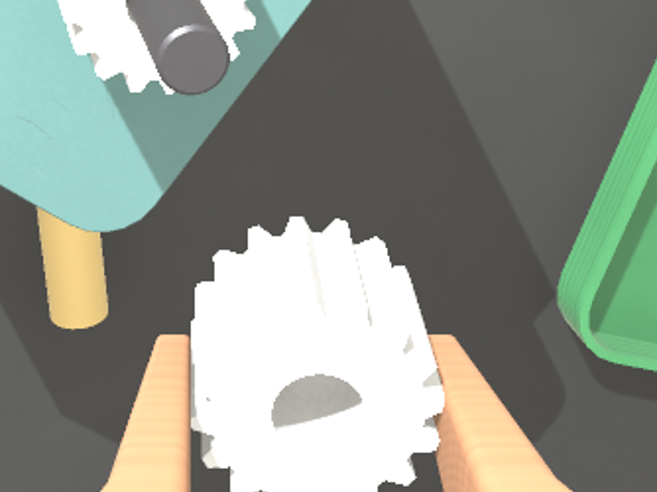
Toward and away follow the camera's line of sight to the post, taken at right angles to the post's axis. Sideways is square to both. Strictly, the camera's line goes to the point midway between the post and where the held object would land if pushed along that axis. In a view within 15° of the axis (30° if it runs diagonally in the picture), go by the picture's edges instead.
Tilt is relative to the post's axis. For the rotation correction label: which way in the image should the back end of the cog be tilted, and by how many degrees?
Right, 9°
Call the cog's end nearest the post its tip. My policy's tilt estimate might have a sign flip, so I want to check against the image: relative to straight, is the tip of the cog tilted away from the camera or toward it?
The tip is tilted away from the camera.
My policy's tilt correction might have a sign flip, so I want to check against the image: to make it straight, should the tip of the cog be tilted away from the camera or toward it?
The tip should be tilted toward the camera.
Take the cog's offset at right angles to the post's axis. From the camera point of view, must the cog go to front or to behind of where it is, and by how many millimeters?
To front, 28.0 mm
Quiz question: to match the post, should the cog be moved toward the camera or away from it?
Toward it
